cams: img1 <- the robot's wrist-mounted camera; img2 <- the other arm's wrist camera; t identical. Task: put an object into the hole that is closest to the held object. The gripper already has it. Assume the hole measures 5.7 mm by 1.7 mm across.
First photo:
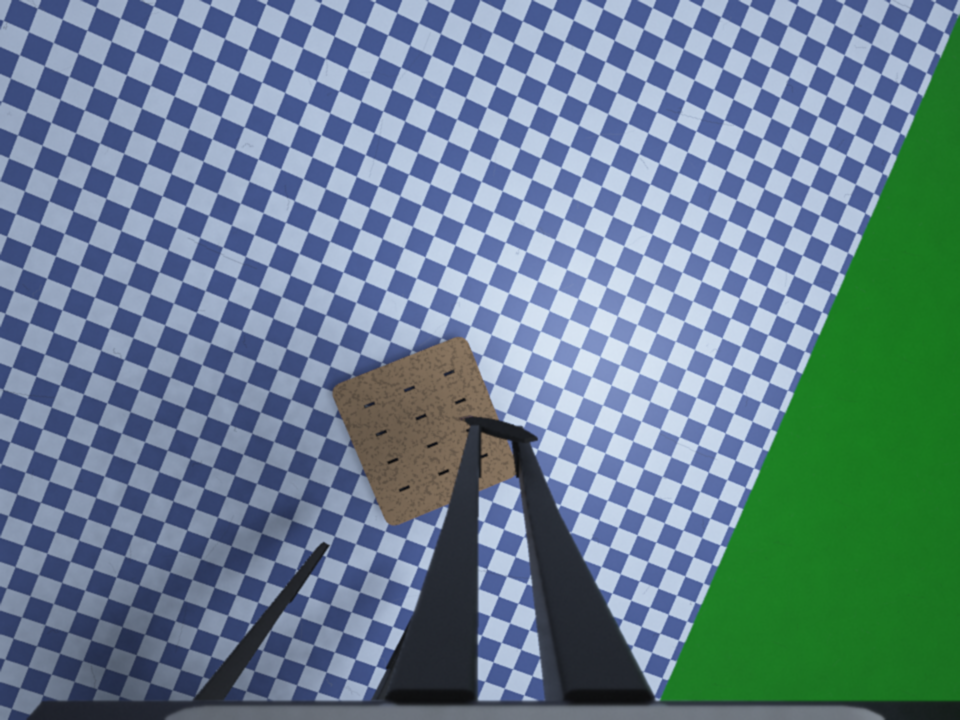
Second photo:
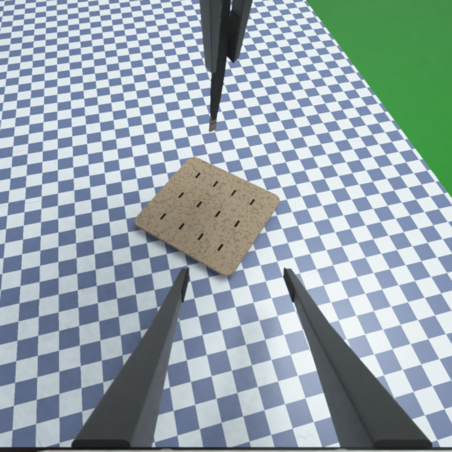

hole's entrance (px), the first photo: (460, 401)
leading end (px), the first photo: (464, 417)
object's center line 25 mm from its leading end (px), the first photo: (481, 423)
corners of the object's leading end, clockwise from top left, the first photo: (458, 417), (469, 414), (470, 417), (458, 419)
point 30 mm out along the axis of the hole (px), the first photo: (463, 410)
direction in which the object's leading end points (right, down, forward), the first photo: [-0.28, 0.01, 0.96]
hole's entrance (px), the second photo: (215, 184)
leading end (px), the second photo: (212, 130)
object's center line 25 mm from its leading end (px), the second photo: (216, 91)
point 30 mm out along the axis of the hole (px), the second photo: (214, 155)
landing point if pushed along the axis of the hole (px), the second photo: (213, 184)
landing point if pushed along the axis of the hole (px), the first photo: (458, 400)

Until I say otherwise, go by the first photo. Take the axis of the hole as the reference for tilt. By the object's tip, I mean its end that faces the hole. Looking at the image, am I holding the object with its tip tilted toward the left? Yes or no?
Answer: Yes

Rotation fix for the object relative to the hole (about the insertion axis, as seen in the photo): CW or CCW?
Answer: CCW

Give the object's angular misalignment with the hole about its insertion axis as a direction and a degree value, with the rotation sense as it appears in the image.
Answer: clockwise 13 deg

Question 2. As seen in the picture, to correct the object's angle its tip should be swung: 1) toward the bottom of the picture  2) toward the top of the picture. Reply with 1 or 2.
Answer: 2

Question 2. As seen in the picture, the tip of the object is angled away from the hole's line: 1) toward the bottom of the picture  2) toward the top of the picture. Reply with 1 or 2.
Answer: 1

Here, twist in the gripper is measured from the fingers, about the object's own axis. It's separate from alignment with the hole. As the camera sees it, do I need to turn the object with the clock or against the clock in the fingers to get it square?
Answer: with

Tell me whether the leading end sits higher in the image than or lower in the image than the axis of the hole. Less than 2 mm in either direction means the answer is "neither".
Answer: neither

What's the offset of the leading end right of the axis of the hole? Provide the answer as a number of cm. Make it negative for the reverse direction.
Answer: -0.10

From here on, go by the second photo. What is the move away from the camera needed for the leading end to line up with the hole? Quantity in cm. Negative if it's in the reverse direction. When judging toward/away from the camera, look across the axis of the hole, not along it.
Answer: +0.01
